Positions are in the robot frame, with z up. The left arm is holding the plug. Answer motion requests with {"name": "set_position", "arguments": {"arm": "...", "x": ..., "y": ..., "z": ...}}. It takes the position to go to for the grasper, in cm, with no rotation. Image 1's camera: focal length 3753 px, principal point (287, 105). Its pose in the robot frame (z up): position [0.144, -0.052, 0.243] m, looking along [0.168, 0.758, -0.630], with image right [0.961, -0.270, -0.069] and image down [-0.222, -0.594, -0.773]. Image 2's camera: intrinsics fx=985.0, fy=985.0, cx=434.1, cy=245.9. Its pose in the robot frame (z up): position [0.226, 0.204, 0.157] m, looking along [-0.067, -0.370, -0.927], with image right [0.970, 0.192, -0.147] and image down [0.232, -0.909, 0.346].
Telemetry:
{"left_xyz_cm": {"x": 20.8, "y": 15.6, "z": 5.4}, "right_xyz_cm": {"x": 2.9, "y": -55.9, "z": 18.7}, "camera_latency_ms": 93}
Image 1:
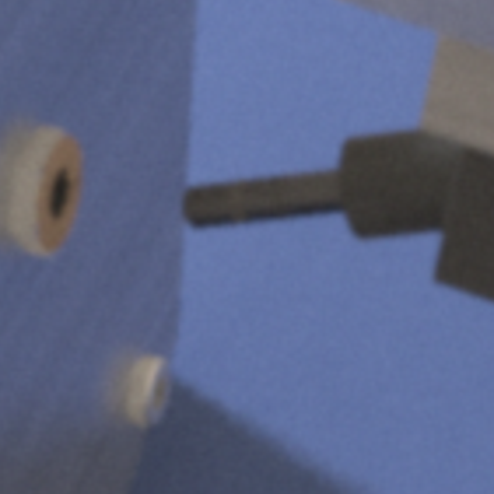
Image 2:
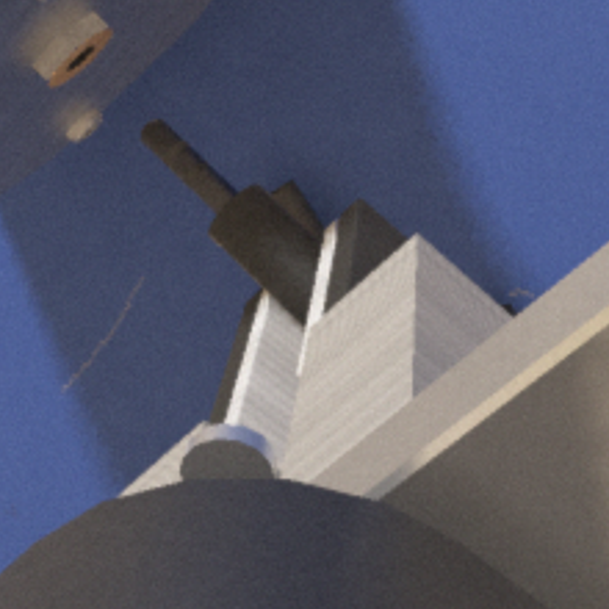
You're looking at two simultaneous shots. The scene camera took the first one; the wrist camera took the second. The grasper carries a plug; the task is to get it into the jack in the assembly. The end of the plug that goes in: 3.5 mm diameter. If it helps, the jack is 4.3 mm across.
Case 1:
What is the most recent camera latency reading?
93 ms
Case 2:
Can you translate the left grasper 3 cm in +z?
{"name": "set_position", "arguments": {"arm": "left", "x": 20.8, "y": 15.6, "z": 8.4}}
